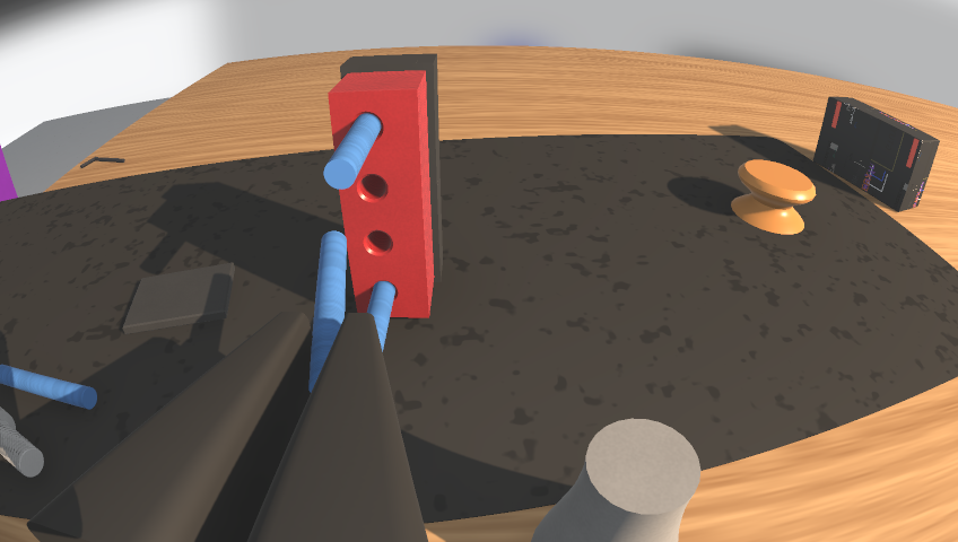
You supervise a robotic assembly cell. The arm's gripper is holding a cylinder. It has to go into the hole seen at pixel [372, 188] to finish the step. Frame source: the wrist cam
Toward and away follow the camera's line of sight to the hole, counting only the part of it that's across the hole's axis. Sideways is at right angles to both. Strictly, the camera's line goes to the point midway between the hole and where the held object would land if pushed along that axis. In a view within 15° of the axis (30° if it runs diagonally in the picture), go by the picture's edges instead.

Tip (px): [334, 241]
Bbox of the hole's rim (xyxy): [359, 176, 385, 200]
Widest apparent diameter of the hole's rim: 27 px
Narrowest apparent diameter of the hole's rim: 24 px
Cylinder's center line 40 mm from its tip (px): [328, 340]
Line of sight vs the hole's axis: 28 degrees
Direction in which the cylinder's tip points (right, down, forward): [-0.18, -0.60, 0.78]
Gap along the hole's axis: 12.9 mm
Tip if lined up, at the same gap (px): [364, 208]
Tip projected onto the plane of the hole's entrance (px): [343, 220]
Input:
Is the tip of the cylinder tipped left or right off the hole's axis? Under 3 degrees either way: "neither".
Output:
Left
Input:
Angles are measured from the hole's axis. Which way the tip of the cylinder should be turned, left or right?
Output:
It should be turned to the right.
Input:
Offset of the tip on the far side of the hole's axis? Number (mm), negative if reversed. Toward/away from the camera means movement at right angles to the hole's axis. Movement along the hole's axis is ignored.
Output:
14.0
